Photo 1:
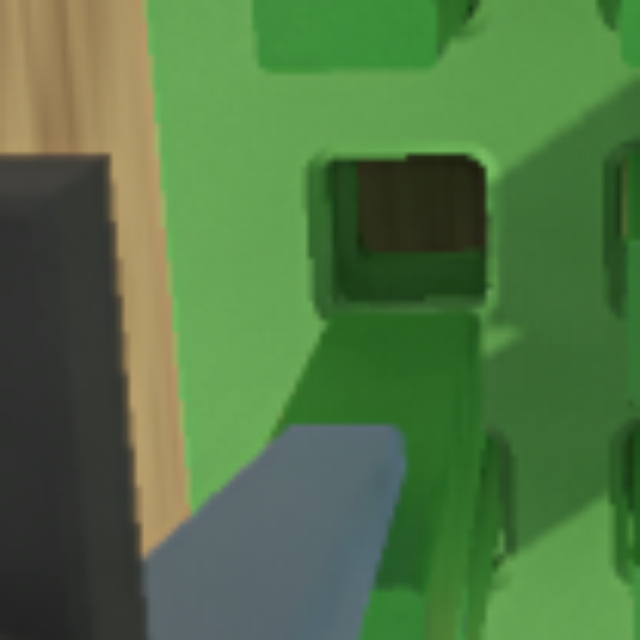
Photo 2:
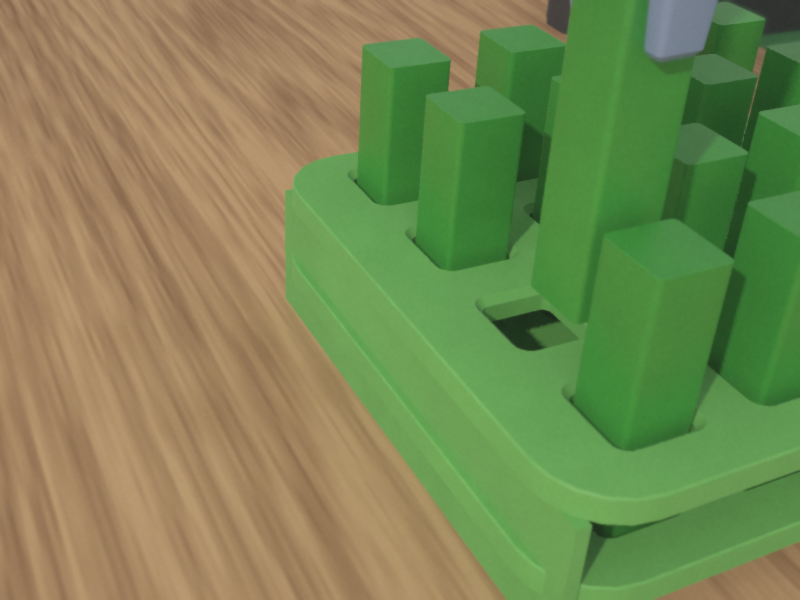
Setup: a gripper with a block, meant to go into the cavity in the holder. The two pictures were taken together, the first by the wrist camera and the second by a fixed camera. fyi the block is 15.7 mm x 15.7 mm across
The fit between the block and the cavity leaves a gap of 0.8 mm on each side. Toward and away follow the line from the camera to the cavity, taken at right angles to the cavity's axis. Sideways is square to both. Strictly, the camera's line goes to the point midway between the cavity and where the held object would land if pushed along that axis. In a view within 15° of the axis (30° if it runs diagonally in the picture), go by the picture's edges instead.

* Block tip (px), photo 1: (406, 386)
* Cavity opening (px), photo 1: (406, 237)
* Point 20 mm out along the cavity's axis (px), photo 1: (382, 290)
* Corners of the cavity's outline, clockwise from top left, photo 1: (319, 160), (483, 157), (490, 313), (329, 317)
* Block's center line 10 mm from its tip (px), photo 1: (396, 417)
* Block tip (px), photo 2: (586, 296)
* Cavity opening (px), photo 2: (538, 315)
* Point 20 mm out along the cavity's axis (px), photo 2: (551, 228)
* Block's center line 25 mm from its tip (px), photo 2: (607, 173)
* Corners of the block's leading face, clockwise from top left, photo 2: (528, 284), (596, 270), (645, 309), (574, 325)
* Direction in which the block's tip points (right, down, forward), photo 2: [-0.06, 0.86, 0.51]
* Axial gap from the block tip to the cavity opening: 11.8 mm
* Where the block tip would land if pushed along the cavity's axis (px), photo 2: (576, 348)
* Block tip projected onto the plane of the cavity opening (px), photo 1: (418, 350)
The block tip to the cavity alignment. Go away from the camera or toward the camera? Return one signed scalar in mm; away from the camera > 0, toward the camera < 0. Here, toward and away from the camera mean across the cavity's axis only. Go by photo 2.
9.4
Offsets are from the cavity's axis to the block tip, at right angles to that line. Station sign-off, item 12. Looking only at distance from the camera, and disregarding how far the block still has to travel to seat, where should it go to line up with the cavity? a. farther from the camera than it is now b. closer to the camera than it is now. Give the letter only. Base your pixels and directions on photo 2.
a
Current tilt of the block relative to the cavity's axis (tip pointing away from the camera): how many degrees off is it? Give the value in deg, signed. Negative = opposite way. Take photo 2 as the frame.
-2
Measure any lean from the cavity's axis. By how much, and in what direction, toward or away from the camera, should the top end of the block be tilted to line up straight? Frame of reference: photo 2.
2° toward the camera
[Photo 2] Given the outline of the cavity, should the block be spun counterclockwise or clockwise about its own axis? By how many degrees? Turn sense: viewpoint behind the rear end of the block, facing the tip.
1 deg counterclockwise
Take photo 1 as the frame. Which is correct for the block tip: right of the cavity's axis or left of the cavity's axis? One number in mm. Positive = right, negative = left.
5.6
